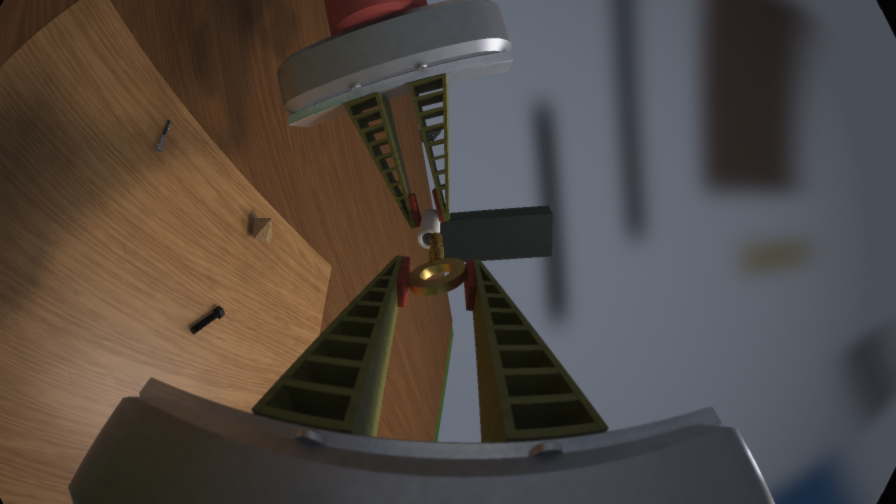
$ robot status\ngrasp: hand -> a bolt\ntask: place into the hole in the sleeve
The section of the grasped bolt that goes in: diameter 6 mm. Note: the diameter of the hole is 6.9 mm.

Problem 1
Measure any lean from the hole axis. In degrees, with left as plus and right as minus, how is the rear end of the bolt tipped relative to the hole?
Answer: -1.6°
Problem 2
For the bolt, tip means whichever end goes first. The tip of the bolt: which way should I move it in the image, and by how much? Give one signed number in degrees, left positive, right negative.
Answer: -1.6°
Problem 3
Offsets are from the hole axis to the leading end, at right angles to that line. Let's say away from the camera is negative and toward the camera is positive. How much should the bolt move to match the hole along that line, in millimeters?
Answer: -3 mm
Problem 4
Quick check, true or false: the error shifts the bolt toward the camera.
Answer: True
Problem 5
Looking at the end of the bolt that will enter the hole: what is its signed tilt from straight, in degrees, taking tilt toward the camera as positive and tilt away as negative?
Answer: -8.2°
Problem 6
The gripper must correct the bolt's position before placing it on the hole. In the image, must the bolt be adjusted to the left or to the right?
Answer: To the left
